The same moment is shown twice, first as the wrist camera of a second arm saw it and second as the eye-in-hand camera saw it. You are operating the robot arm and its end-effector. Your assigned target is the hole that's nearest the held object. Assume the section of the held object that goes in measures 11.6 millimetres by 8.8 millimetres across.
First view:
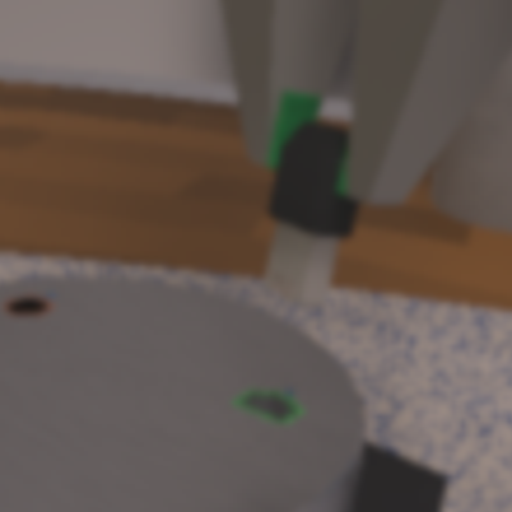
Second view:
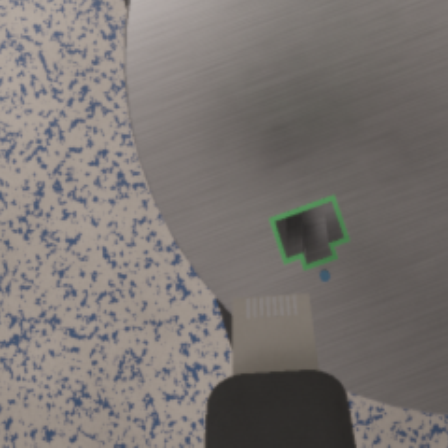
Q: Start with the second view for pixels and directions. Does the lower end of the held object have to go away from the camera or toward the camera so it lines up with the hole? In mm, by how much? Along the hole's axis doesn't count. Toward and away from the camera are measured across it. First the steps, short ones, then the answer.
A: The second view: tip at (272, 315), hole at (309, 229)
The first view: tip at (293, 297), hole at (268, 406)
Let g be the gap along the axis, d the offset away from the second view's camera, and s the offset to the right in the second view
s ≈ -6.7 mm
In the second view it looks 10.7 mm out along the axis: 0.42 g + 0.91 d + 0.05 s = 10.7
In the first view it looks 22.5 mm out along the axis: 0.87 g + 0.31 d + 0.38 s = 22.5
Solving: g = 29.3 mm, d = -1.4 mm
=> 1.4 mm away
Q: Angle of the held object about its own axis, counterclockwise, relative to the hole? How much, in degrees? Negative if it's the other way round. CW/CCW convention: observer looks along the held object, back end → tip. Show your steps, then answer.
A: Across its tip, its midline runs from (234, 317) to (309, 313)
Matched to the hole, that would run from (236, 328) to (307, 302)
So it's rolled about 16° clockwise
=> -16
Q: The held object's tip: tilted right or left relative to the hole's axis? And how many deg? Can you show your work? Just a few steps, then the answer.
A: Tip at (272, 315)
10 mm back along its center line: (275, 376)
If it were straight, that would be at (270, 361)
The difference has a component of 4.5 px right
At about 7.26 px/mm, that's 4.5 / 7.26 = 0.6 mm
Its back end leans asin(0.6 / 10) = 3° that way, so its tip points left
=> 3° left
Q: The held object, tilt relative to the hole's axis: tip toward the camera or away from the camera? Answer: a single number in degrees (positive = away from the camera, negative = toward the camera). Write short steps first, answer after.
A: If it were straight, the held object would be seen about 30° from end-on
It's seen about 41° from end-on
Its back end leans 41 - 30 = 11° away from the camera, so its tip points toward the camera
=> -11
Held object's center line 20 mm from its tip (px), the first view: (314, 202)
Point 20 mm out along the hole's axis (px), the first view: (276, 324)
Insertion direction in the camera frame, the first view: [-0.07, 0.81, 0.58]
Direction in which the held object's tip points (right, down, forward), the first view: [-0.19, 0.88, 0.43]
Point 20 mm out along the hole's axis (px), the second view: (313, 290)
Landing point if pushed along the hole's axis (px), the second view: (274, 220)
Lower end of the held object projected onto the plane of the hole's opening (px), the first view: (280, 422)
